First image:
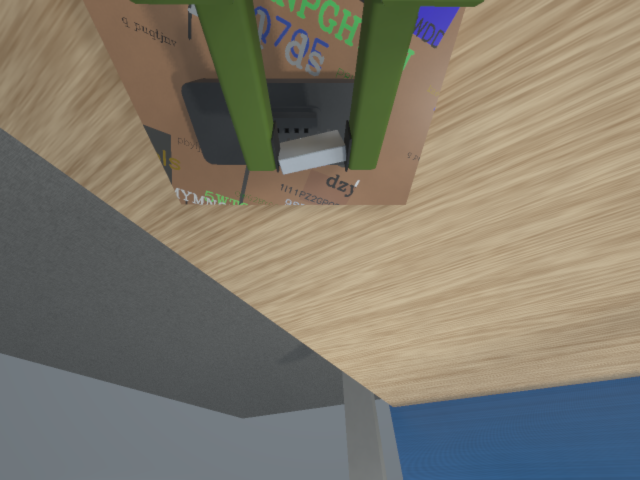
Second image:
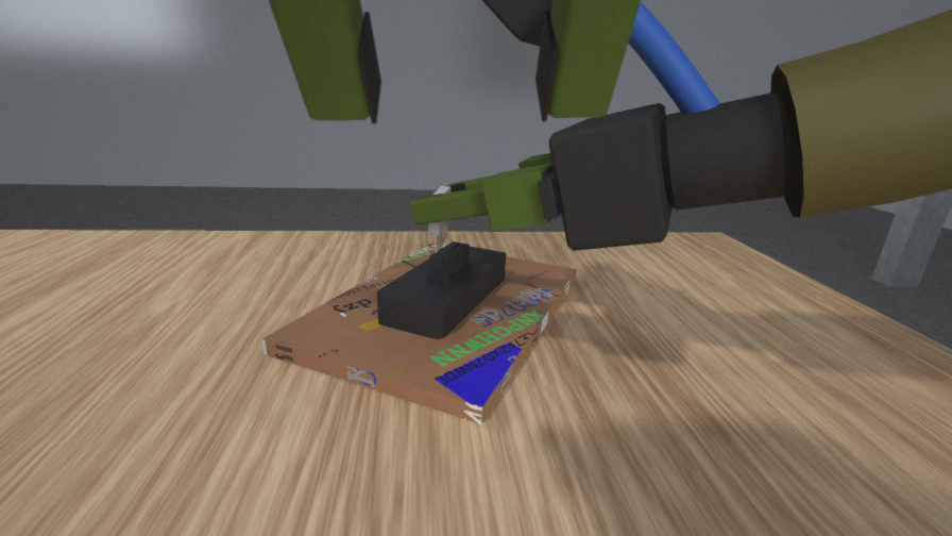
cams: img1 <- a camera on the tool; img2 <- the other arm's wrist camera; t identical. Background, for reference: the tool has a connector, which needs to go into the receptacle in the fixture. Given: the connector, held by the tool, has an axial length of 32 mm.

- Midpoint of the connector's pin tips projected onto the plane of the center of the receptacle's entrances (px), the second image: [441, 255]
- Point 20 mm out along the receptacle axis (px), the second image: [450, 218]
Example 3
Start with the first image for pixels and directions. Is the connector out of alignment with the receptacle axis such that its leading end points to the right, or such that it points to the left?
Left
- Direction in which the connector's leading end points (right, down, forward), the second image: [0.01, 0.90, 0.44]
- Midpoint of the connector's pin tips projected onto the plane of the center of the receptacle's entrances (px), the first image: [308, 131]
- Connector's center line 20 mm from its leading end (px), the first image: [311, 149]
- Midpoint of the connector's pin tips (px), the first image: [308, 135]
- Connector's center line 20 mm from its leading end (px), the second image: [440, 213]
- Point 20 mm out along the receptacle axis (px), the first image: [281, 143]
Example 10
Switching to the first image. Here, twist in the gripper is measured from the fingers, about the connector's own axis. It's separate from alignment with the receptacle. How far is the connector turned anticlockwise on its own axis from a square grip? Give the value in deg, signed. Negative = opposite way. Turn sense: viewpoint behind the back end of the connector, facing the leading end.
11
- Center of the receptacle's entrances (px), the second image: [450, 249]
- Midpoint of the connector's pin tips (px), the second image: [441, 245]
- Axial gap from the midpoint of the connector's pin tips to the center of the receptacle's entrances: 6.6 mm
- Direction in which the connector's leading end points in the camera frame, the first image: [-0.10, -0.66, 0.74]
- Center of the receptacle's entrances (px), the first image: [286, 130]
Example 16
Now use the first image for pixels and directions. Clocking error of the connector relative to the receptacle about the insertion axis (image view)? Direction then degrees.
CCW 11 deg
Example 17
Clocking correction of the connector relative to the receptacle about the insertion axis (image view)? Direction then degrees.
CW 11 deg
